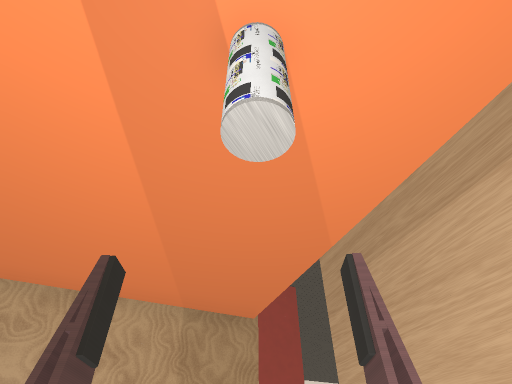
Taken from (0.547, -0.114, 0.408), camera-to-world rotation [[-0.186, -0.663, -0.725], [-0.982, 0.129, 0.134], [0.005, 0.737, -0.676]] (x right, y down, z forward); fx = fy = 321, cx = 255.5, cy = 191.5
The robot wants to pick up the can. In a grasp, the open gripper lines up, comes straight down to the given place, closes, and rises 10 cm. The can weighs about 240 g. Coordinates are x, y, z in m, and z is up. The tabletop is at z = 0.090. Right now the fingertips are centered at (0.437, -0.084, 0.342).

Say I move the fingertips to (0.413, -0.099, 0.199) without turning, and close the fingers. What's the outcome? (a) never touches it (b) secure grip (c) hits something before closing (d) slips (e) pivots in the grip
b

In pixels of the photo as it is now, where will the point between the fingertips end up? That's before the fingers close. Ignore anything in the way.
(268, 108)
